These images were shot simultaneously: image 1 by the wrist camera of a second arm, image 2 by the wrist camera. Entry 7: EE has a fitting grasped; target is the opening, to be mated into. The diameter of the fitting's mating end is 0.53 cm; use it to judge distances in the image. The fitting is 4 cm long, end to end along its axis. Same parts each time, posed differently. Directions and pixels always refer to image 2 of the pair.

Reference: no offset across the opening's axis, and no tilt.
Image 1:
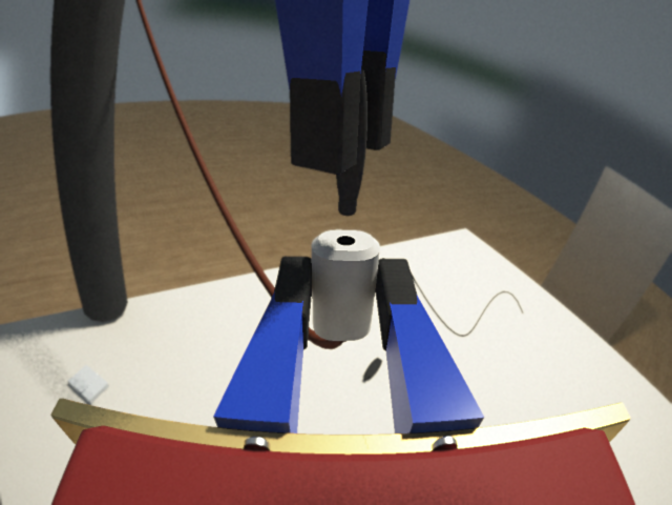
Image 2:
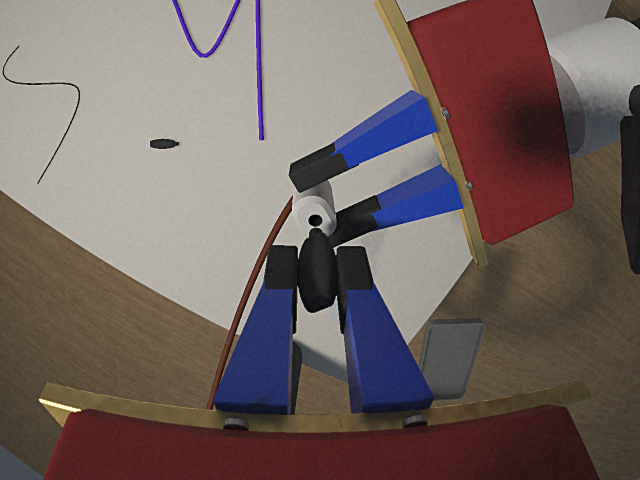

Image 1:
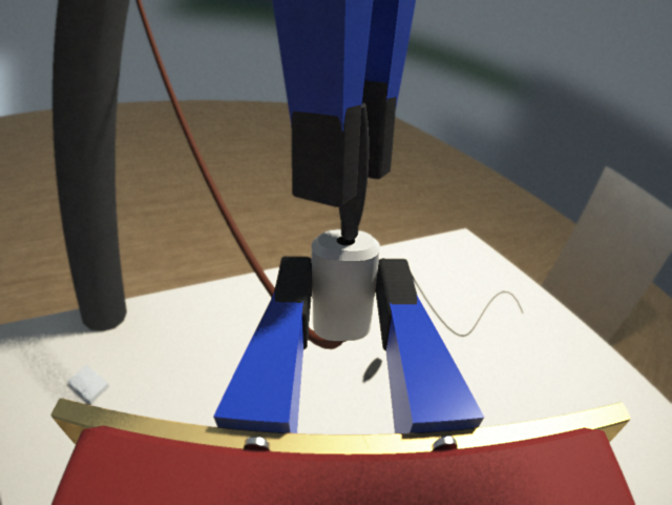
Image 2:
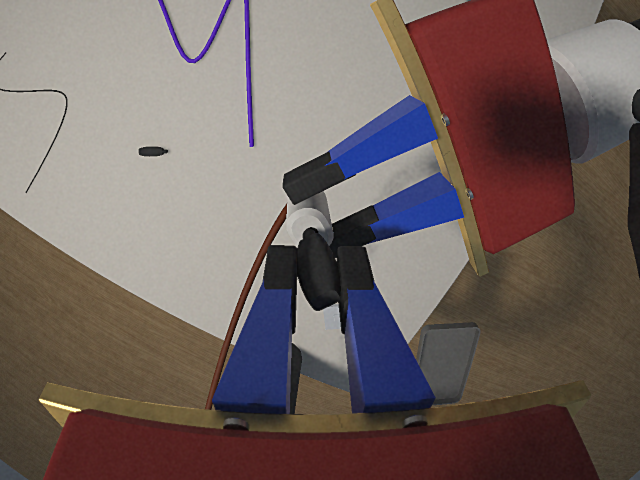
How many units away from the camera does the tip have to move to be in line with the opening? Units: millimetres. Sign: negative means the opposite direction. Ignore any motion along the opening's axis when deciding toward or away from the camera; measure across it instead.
1
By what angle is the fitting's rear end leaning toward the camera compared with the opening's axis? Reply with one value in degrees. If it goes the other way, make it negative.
1
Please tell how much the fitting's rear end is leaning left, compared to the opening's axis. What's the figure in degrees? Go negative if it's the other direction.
-5
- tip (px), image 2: (308, 234)

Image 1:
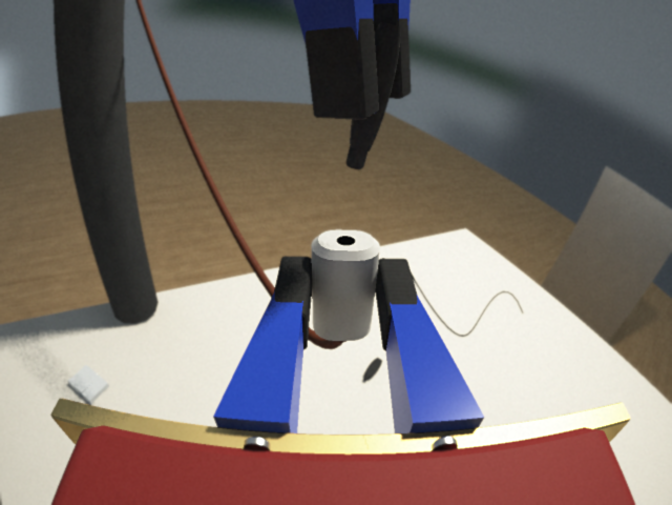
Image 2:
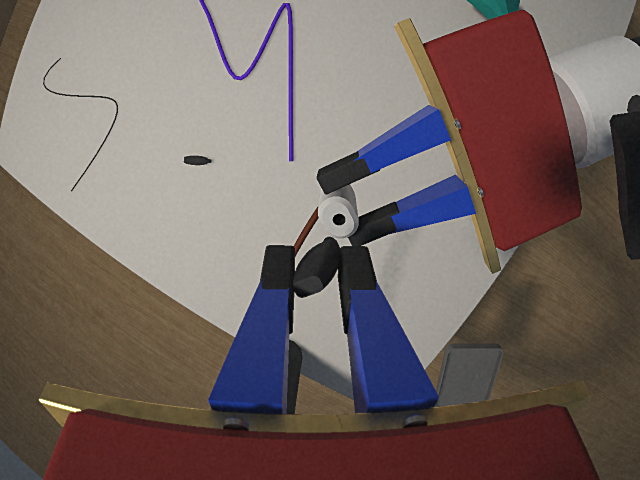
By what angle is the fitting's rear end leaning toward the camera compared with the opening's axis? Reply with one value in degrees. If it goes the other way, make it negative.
8
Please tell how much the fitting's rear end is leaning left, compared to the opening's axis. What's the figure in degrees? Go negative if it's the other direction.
8
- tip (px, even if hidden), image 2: (330, 242)
